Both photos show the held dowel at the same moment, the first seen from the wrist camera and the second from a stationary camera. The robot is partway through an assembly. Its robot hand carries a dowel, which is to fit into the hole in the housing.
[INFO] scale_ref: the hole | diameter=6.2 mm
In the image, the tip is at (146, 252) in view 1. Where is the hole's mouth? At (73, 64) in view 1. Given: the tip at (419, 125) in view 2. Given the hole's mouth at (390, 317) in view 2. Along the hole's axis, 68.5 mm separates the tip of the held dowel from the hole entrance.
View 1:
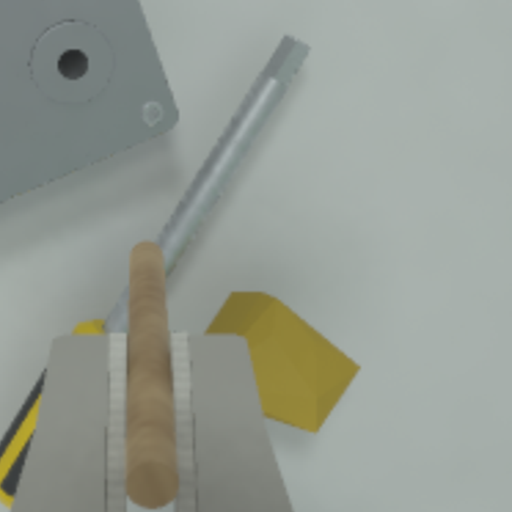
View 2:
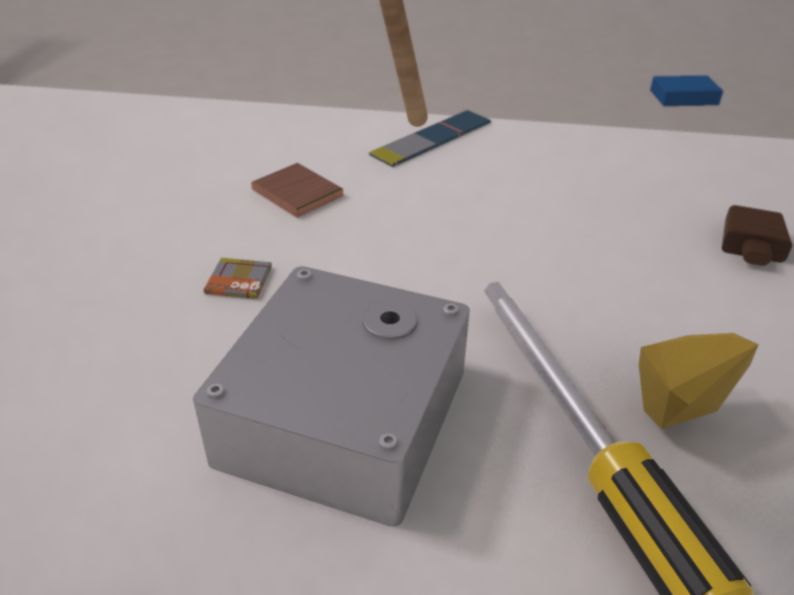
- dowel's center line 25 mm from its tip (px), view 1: (147, 315)
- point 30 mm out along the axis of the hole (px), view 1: (104, 109)
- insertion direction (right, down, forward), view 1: [-0.23, -0.42, 0.88]
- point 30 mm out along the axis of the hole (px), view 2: (390, 237)
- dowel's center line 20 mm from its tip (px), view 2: (402, 49)
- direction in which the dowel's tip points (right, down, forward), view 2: [0.22, 0.69, 0.70]
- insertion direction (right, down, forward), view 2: [-0.01, 0.78, 0.63]
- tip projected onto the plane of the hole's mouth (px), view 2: (411, 334)
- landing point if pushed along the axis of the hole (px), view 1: (65, 114)

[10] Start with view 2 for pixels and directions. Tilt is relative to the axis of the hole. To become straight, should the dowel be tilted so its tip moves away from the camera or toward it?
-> It should be tilted so its tip moves toward the camera.

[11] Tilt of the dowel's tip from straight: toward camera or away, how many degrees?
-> Away, 6.7°

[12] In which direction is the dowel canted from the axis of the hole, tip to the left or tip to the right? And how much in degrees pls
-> 13.1 degrees right

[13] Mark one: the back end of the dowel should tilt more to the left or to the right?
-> right

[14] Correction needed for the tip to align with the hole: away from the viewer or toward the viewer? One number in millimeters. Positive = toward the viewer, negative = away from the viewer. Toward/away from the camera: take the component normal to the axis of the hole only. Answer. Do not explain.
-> -7.7

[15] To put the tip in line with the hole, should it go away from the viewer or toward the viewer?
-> away

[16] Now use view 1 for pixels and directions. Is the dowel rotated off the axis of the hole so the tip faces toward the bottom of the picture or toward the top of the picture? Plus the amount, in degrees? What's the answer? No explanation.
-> 6.1 degrees down

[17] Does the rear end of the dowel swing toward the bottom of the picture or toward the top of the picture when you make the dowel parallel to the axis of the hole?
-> down
